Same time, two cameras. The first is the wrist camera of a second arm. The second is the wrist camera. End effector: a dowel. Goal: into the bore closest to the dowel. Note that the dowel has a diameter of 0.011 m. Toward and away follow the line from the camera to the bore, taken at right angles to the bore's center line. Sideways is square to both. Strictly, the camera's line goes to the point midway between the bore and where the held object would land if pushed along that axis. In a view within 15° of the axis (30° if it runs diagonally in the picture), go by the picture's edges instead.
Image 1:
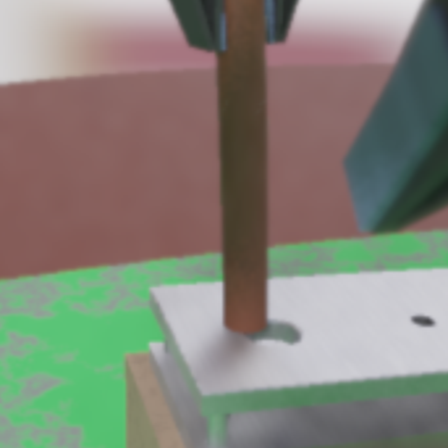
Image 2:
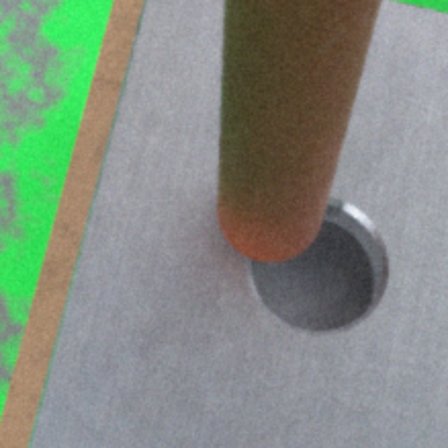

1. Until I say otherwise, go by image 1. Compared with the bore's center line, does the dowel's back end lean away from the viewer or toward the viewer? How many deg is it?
2° toward

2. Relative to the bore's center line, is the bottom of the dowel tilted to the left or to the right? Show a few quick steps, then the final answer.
Bottom at [245, 322]
50 mm back along its center line: [242, 119]
If it were straight, that would be at [253, 117]
The difference has a component of 10.6 px to the left
At about 4.54 px/mm, that's 10.6 / 4.54 = 2.3 mm
Its back end leans asin(2.3 / 50) = 3° that way, so its bottom points to the right
Answer: Right

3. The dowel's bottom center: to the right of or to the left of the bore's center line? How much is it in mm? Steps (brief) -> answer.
Bottom at [245, 322], bore at [273, 332]
Gap along the axis ≈ 1.1 mm
Pushed straight in, it lands at [244, 326]
Its miss has a component of 29.0 px to the left
Scale that way ≈ 4.13 px/mm
Offset = 29.0 / 4.13 = 7.0 mm
Answer: 7.0 mm left

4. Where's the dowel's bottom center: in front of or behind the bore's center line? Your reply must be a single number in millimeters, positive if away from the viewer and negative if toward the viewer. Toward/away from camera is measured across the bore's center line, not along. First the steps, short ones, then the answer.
Image 1: bottom at [245, 322], bore at [273, 332]
Image 2: bottom at [270, 210], bore at [317, 264]
Let g be the gap along the axis, d the offset away from image 1's camera, and s the offset to the right in image 1
s ≈ -7.0 mm
In image 1 it looks 1.8 mm out along the axis: 0.9 g + 0.44 d + 0.01 s = 1.8
In image 2 it looks 2.7 mm out along the axis: 0.3 g + 0.95 d - 0.08 s = 2.7
Solving: g = 1.2 mm, d = 1.9 mm
Answer: +1.9
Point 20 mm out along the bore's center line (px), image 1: [279, 254]
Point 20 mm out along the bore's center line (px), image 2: [347, 204]
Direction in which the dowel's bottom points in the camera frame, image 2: [-0.05, 0.31, 0.95]
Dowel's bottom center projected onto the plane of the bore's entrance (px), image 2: [269, 214]
